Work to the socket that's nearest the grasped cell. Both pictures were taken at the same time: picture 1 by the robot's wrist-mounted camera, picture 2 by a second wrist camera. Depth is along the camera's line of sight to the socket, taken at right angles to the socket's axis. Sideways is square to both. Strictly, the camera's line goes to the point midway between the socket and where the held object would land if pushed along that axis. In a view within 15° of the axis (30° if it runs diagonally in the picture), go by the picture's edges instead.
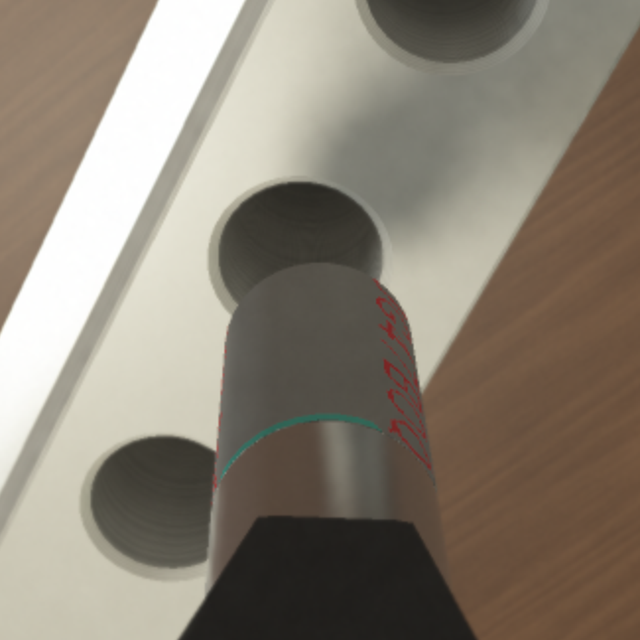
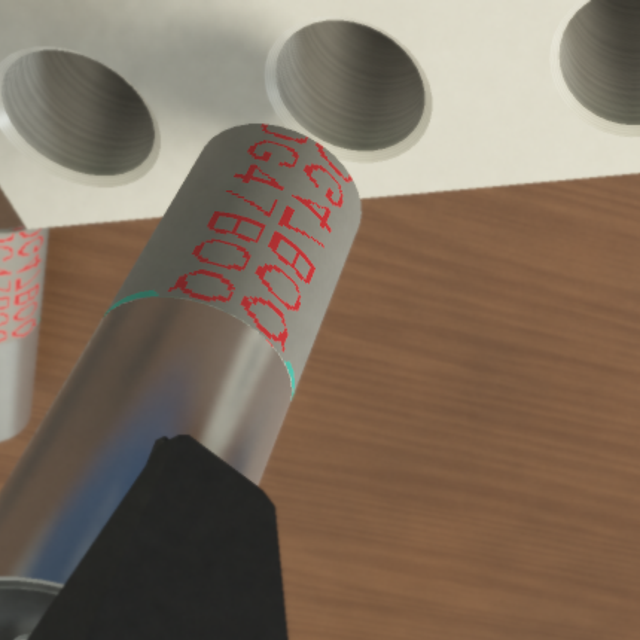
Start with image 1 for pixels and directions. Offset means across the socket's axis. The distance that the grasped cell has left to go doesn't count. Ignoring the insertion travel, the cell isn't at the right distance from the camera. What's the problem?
It's too close to the camera.
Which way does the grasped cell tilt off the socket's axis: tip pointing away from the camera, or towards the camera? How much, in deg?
Away, 1°
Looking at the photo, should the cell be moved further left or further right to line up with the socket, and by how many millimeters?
Further left, 3.0 mm
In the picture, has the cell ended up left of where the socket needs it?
No
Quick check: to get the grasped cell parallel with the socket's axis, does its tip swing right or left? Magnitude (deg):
Right, 3°
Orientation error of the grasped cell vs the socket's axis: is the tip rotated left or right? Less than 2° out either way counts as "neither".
Left
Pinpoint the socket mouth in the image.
(300,262)
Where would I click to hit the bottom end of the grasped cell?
(318,347)
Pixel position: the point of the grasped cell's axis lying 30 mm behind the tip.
(324,498)
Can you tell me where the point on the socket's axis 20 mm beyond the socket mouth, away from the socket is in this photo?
(293,336)
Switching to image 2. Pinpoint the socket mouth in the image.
(349,93)
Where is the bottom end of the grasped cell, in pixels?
(280,194)
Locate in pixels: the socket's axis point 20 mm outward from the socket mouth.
(321,174)
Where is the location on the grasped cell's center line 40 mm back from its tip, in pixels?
(174,411)
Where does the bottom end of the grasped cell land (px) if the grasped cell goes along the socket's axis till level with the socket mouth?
(321,84)
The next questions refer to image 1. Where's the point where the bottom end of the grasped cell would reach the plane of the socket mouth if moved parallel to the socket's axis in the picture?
(325,246)
